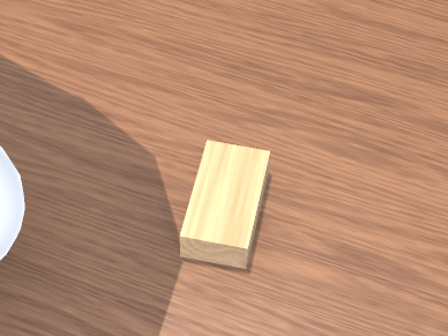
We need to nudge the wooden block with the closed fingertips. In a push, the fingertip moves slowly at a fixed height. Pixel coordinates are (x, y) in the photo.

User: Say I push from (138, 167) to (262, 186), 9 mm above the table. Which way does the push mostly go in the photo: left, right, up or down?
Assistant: right

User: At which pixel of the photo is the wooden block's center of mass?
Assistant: (226, 202)

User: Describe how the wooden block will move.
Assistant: It slides, and turns clockwise by about 55° (seen from above).
